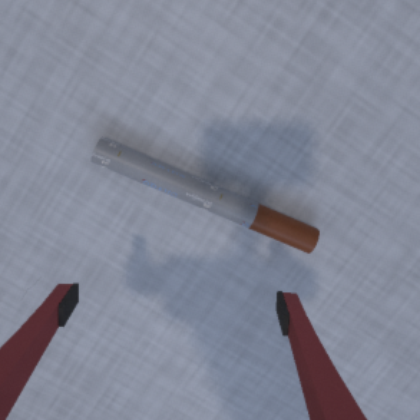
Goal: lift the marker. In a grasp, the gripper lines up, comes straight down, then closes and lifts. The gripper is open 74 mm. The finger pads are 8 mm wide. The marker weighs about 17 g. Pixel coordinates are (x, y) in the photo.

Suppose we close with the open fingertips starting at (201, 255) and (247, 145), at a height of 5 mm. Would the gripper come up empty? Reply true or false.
false
